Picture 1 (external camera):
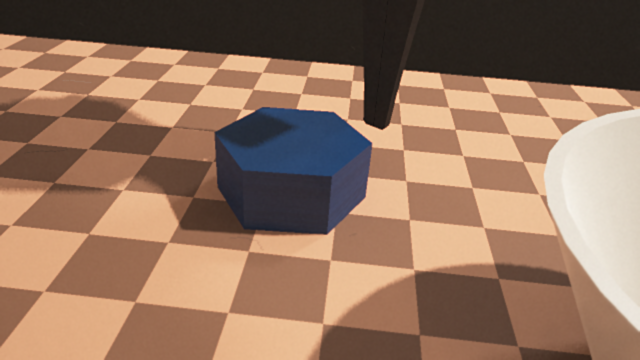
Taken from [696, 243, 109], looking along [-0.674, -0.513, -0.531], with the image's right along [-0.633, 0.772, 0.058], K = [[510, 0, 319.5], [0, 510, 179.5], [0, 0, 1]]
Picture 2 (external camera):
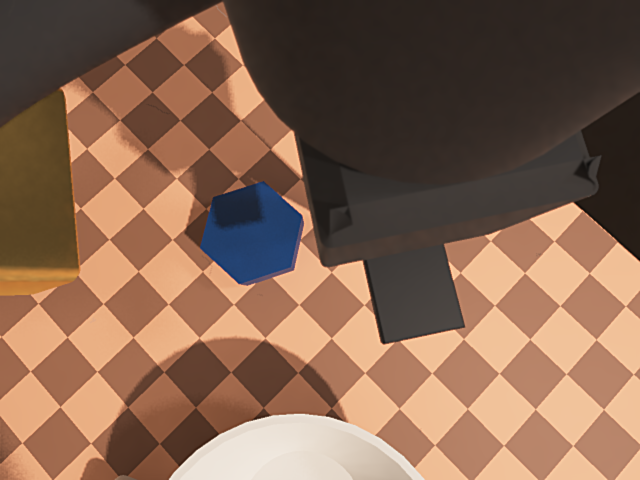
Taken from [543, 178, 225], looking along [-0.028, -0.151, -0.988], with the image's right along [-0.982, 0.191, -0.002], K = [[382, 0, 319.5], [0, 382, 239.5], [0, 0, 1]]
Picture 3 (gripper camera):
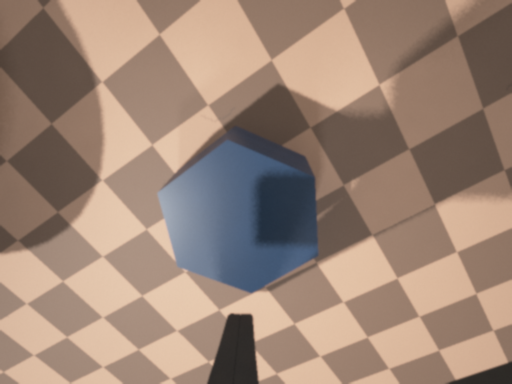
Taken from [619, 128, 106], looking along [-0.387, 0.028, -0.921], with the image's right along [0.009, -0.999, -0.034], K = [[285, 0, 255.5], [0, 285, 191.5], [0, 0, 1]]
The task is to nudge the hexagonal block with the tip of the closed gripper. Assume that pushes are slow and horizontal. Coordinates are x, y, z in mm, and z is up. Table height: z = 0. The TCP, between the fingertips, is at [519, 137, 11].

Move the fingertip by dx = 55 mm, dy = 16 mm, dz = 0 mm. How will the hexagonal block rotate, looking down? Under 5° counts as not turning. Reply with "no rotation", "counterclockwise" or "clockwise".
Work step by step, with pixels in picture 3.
The push goes from [240, 316] to [196, 202].
In picture 3, it goes mostly up.
The center of mass is at [243, 209].
The push's line passes left of the center of mass.
Pushing up, left of the center of mass, turns it clockwise.
Answer: clockwise

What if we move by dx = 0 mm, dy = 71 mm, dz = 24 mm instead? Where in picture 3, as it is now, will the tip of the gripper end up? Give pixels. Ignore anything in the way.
[46, 360]

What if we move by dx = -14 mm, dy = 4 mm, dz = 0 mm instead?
[232, 338]

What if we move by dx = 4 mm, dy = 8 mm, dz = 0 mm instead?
[222, 308]
